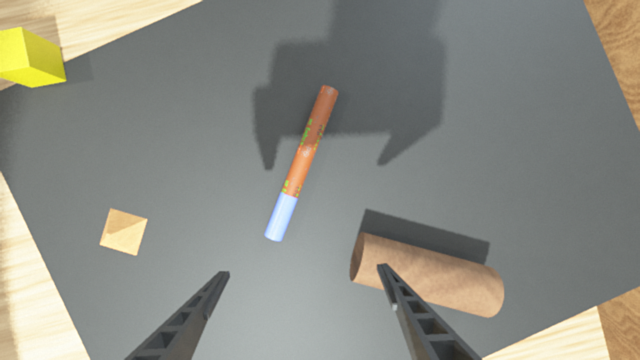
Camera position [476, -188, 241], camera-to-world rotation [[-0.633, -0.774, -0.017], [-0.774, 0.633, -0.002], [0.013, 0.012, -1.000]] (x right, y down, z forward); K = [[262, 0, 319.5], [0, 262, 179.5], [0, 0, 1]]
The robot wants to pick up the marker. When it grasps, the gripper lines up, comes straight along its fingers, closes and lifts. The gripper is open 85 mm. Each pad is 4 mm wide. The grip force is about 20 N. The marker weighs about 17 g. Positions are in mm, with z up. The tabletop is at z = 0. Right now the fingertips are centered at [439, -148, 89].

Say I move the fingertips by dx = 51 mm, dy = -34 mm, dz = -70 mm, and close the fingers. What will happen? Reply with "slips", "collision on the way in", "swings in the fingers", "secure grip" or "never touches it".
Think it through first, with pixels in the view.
Open fingertips: [249, 171] and [350, 166]
Their height above the table: 20 mm
Way in: clear.
Between the pads: nothing. They close 3 mm short of it.
Answer: never touches it
